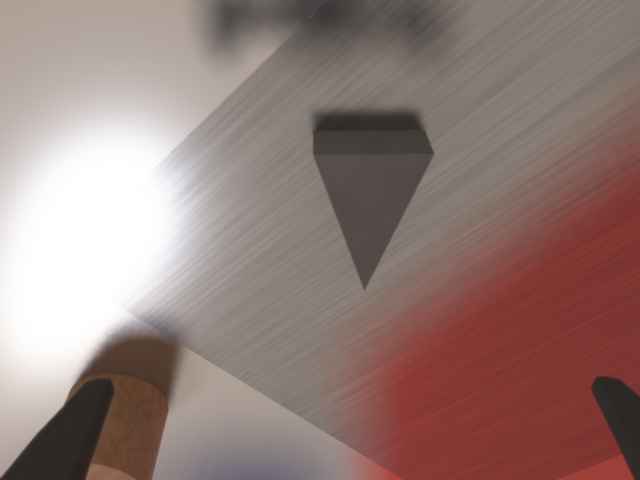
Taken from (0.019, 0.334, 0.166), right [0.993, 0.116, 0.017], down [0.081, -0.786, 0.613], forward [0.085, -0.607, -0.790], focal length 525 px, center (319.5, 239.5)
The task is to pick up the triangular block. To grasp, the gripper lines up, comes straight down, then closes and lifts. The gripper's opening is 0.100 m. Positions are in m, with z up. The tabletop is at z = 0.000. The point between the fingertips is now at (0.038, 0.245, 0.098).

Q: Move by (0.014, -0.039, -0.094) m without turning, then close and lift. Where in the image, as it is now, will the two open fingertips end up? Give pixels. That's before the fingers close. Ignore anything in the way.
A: (231, 250) and (483, 250)

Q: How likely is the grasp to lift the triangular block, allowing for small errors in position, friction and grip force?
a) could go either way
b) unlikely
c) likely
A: c

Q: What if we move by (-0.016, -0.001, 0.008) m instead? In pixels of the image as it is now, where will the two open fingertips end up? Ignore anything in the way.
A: (18, 419) and (532, 416)

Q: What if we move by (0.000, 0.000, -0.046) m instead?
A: (162, 245) and (522, 246)

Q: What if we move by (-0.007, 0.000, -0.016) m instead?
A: (102, 325) and (536, 324)

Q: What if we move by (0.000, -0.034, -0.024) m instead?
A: (152, 388) and (505, 386)

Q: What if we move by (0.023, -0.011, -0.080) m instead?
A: (253, 214) and (542, 215)
